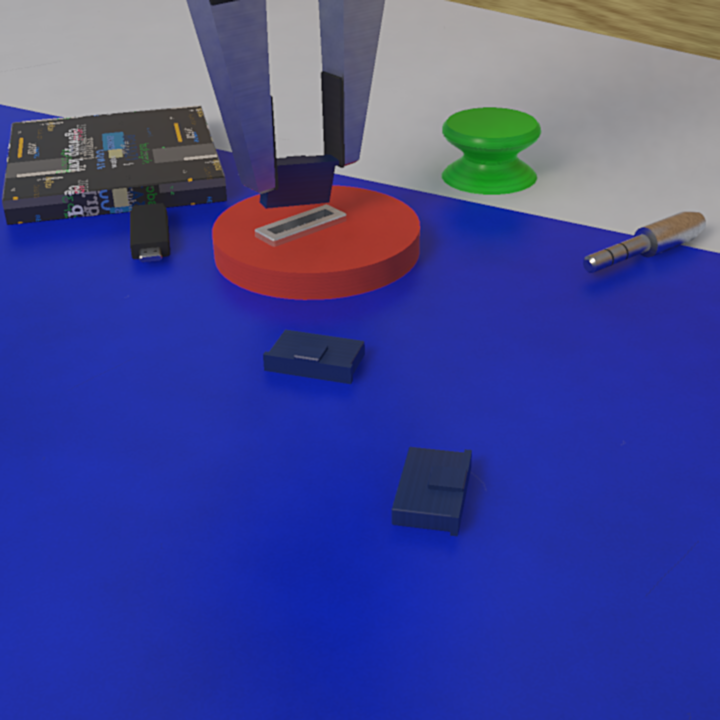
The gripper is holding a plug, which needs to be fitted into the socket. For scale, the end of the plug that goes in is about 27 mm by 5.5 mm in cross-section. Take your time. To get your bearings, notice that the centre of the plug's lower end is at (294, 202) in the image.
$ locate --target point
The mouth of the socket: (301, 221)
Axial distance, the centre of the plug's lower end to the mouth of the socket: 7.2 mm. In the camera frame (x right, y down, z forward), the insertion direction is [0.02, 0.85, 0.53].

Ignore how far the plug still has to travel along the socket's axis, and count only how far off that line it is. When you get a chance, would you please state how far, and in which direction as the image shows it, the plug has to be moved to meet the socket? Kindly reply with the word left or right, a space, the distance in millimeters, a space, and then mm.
right 2 mm
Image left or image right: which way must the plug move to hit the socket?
Image right
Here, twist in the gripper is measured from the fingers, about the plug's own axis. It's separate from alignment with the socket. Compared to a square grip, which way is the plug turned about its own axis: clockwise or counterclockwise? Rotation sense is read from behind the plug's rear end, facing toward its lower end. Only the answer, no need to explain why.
clockwise
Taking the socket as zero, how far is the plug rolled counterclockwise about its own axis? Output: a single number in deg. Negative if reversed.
-9
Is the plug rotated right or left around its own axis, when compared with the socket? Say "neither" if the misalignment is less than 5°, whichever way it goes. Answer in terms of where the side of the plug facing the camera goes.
left
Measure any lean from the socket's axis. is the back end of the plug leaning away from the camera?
no
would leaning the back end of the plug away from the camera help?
yes
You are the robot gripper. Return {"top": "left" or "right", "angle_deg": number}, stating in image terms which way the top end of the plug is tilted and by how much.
{"top": "right", "angle_deg": 11}
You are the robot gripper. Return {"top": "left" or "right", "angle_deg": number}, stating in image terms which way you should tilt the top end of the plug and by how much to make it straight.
{"top": "left", "angle_deg": 11}
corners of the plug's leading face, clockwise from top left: (258, 202), (322, 196), (330, 203), (265, 209)
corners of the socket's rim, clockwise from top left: (266, 229), (325, 208), (335, 213), (275, 234)
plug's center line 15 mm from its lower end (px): (300, 165)
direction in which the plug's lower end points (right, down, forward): [-0.17, 0.83, 0.53]
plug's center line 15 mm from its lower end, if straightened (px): (292, 164)
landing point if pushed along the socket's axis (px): (295, 221)
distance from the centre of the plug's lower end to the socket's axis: 2 mm
